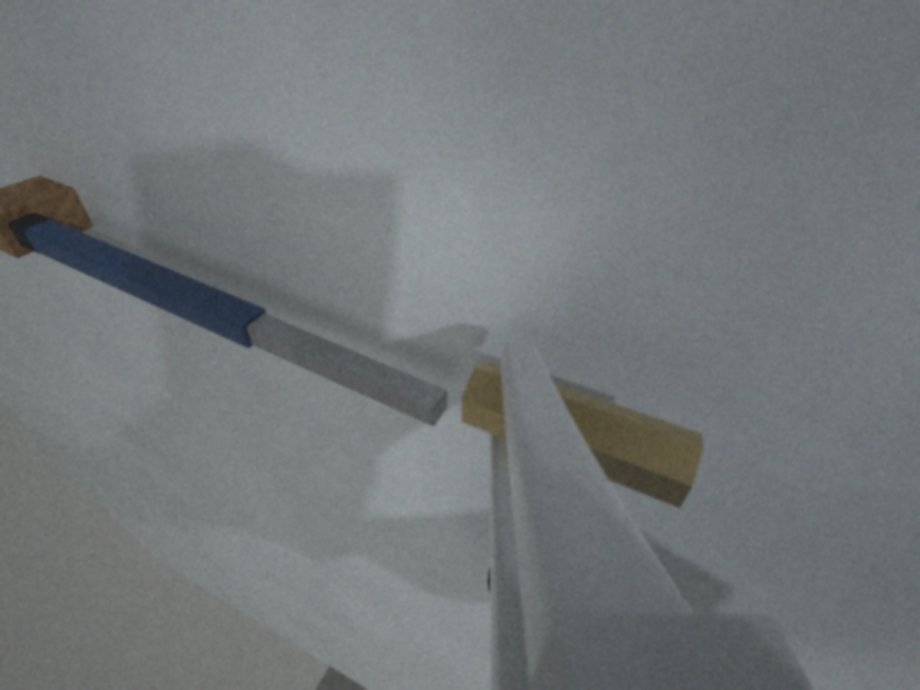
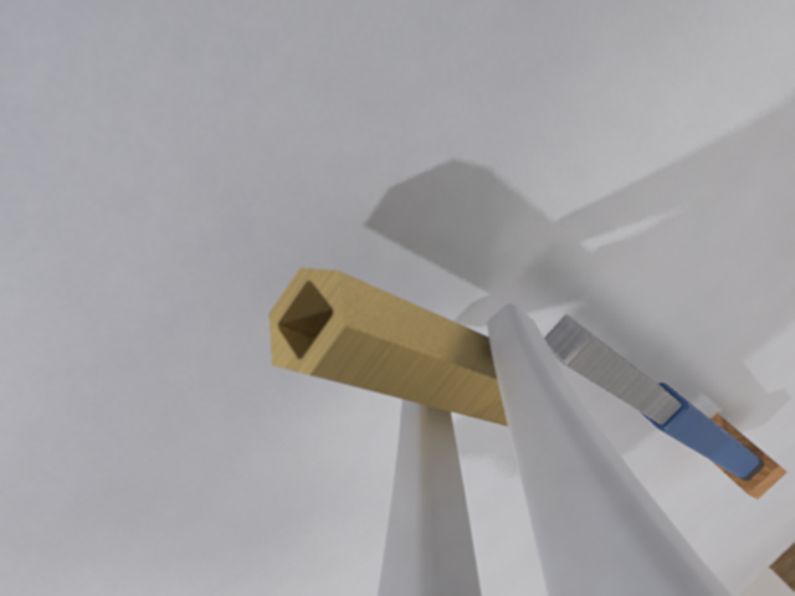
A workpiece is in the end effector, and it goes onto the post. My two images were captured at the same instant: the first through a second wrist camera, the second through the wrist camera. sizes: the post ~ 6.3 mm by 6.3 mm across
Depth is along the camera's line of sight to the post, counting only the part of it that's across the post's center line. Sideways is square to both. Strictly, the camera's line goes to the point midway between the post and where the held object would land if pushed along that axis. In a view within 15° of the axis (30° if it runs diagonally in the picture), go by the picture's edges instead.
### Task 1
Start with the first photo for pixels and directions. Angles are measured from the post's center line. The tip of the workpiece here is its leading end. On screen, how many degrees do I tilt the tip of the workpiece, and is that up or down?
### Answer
2.1°, up
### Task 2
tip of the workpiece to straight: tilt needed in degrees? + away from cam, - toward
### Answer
-2.9°
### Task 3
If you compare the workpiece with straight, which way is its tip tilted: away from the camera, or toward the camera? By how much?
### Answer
Away from the camera, 2.9 degrees
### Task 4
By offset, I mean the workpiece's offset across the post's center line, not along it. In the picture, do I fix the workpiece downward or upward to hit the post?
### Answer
Fix it downward in the picture.
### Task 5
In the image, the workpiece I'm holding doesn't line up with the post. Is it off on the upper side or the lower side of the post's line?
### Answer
upper
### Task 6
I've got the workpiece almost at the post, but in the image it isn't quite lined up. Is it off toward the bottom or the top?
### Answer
top
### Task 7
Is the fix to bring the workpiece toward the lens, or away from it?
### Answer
Away from the lens, 10 mm.
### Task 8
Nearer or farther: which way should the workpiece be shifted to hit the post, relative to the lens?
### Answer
Farther
